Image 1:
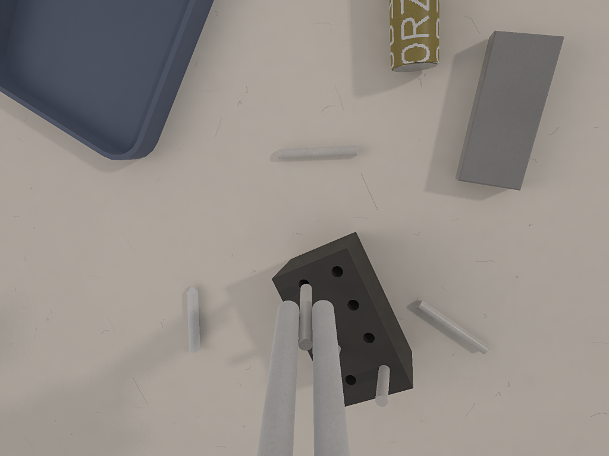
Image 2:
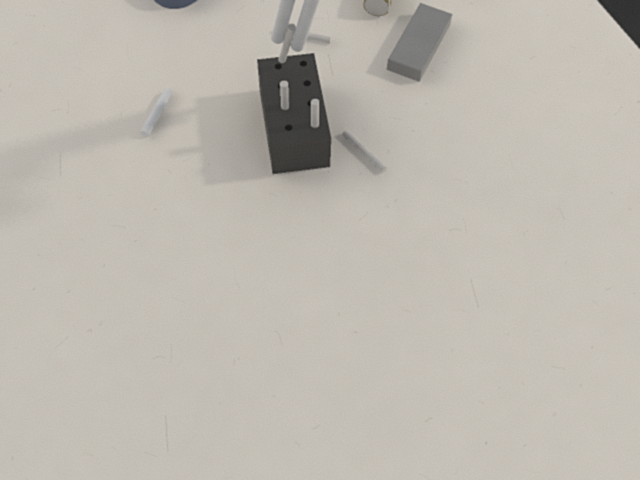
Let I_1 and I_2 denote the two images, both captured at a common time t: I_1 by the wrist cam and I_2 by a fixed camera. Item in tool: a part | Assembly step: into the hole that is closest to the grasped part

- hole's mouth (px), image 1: (304, 284)
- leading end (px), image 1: (306, 288)
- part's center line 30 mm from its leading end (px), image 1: (305, 333)
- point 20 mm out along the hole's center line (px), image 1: (290, 303)
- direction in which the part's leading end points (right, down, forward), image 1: [0.01, -0.35, 0.94]
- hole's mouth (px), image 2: (278, 66)
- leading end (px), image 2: (282, 59)
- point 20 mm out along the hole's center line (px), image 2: (277, 43)
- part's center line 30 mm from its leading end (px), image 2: (290, 32)
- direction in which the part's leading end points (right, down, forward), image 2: [-0.19, 0.30, 0.94]
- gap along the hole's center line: 6.3 mm
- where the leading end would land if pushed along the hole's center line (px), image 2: (282, 66)
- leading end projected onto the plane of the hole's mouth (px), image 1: (309, 283)
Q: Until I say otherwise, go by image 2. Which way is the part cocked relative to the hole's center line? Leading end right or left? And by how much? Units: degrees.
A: left, 10 deg
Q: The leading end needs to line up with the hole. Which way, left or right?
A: left
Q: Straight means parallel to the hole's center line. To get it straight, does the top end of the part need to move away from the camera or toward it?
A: Away
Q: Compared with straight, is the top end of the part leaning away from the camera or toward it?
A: Toward
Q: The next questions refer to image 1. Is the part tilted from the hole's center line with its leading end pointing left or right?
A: left
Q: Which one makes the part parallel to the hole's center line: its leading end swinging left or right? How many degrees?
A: right, 13 deg
